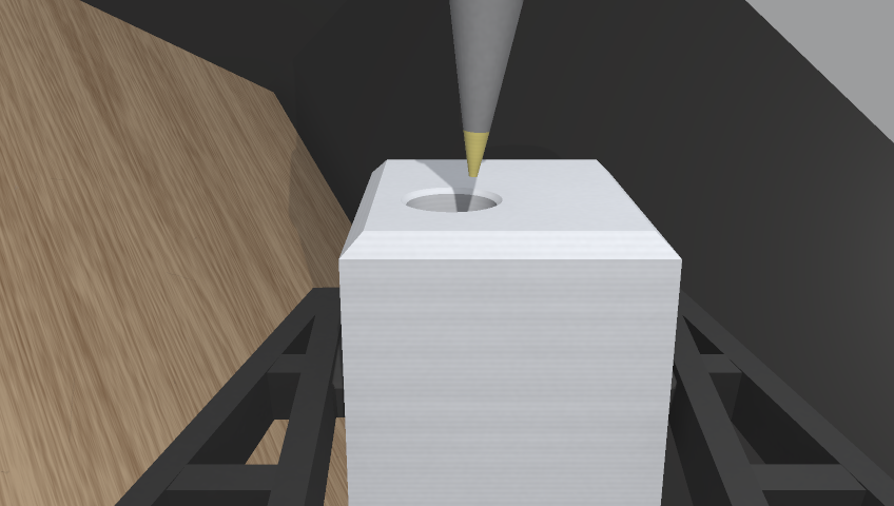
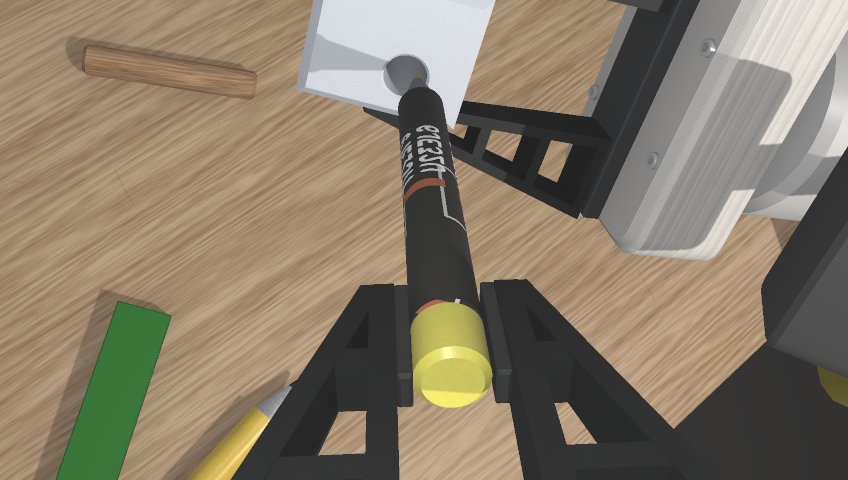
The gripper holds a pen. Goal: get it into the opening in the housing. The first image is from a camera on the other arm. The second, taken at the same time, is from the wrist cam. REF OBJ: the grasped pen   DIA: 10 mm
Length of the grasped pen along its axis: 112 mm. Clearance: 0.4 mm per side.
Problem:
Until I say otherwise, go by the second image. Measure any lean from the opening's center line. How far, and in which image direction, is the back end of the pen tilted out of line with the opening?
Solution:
2.9° to the right
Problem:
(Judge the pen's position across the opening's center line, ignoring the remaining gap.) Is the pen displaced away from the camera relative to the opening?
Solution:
No
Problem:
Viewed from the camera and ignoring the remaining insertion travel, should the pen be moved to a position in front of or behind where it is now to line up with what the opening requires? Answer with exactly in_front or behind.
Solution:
behind
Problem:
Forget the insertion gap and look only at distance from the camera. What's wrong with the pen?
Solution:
Too close to the camera.
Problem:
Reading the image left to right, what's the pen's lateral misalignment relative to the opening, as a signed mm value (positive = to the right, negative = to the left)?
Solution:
+3 mm
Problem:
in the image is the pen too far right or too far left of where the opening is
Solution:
too far right
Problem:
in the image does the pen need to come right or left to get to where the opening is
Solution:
left
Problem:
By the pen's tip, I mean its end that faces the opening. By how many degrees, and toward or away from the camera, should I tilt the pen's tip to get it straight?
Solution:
2.9 degrees, toward the camera.
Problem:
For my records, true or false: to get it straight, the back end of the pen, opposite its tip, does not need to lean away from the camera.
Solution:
False
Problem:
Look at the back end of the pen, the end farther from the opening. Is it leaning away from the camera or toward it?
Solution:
Toward it
